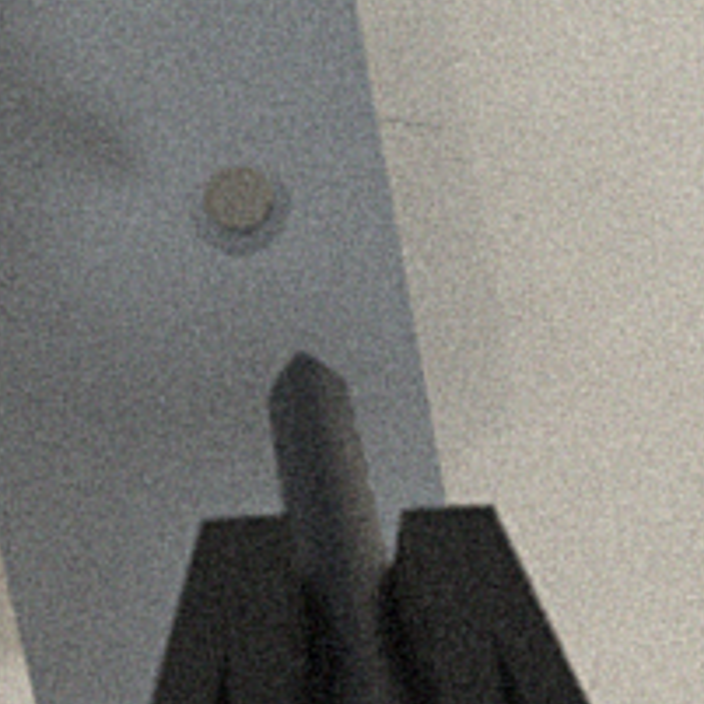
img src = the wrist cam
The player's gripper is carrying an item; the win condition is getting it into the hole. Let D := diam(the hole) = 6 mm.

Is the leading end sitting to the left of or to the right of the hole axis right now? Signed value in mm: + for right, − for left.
2.8
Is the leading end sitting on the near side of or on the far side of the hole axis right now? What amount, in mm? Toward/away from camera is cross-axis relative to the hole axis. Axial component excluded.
far side, 4.2 mm
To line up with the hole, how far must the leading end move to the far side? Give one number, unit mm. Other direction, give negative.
-4.2
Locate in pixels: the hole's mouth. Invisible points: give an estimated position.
[239, 205]
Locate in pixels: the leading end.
[300, 354]
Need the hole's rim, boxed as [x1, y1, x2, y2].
[202, 170, 275, 240]
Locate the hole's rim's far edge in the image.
[244, 239]
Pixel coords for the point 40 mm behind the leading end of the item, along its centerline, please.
[355, 652]
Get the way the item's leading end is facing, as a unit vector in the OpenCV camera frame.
[-0.06, -0.17, 0.98]
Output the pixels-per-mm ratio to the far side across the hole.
11.6
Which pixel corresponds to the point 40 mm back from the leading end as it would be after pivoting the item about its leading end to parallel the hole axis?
[355, 652]
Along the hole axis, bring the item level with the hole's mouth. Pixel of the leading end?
[280, 247]
